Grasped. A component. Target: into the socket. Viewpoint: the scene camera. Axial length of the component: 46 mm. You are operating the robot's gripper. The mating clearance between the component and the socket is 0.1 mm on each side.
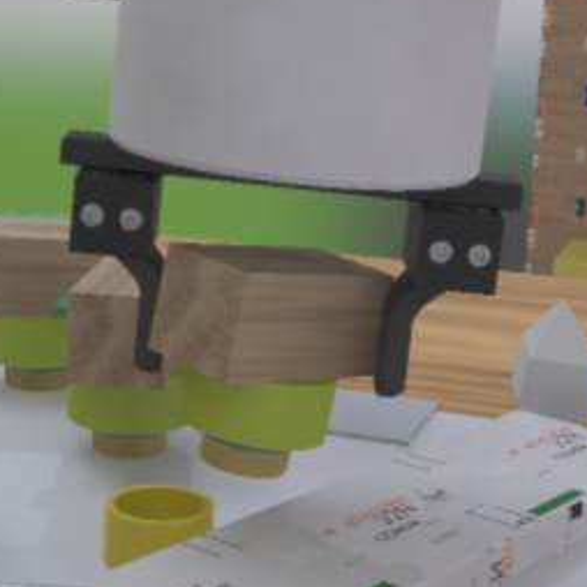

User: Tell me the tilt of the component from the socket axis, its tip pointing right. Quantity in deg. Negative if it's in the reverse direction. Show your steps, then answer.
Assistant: Tip at (242, 463)
30 mm back along its center line: (269, 331)
If it were straight, that would be at (248, 329)
The difference has a component of 21.3 px right
At about 4.62 px/mm, that's 21.3 / 4.62 = 4.6 mm
Its upper end leans asin(4.6 / 30) = 9° that way, so its tip points left
=> -9
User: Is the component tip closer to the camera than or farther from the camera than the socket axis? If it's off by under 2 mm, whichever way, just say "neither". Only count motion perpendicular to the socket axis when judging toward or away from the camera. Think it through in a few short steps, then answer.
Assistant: Tip at (242, 463), socket at (159, 503)
Gap along the axis ≈ 8.0 mm
Pushed straight in, it lands at (241, 498)
Its miss has a component of 8.1 px farther from the camera
Scale that way ≈ 1.63 px/mm
Offset = 8.1 / 1.63 = 5.0 mm
=> Farther
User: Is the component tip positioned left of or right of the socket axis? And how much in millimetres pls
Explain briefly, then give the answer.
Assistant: Tip at (242, 463), socket at (159, 503)
Gap along the axis ≈ 8.0 mm
Pushed straight in, it lands at (241, 498)
Its miss has a component of 81.2 px right
Scale that way ≈ 4.59 px/mm
Offset = 81.2 / 4.59 = 17.7 mm
=> 17.7 mm right
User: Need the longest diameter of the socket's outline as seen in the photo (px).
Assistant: 92
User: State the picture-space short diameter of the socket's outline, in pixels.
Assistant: 33
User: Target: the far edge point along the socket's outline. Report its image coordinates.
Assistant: (161, 487)
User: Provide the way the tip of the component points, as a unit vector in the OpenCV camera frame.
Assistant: [-0.19, 0.97, 0.12]
